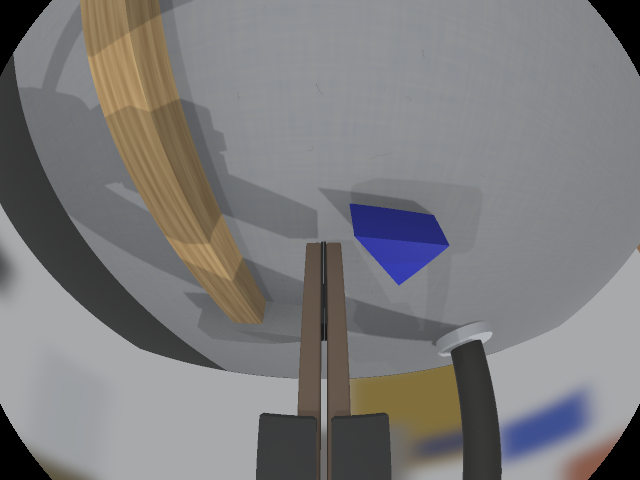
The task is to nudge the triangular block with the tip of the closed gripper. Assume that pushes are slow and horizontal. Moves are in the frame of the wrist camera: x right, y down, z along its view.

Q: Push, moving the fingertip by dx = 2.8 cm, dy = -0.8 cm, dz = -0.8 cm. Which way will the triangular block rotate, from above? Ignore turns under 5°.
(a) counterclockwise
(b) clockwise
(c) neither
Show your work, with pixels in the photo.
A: The push goes from (323, 255) to (382, 240).
In the photo, it goes mostly right.
The center of mass is at (398, 241). Projected to the push's height, it's at (400, 247).
The push's line passes above the center of mass.
Pushing right, above the center of mass, turns it clockwise.
Answer: b

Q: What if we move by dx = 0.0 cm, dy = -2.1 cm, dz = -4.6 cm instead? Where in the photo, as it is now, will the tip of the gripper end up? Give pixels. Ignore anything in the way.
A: (327, 195)

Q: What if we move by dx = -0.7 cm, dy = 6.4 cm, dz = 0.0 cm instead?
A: (311, 365)

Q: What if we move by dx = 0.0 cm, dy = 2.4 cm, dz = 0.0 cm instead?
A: (323, 300)
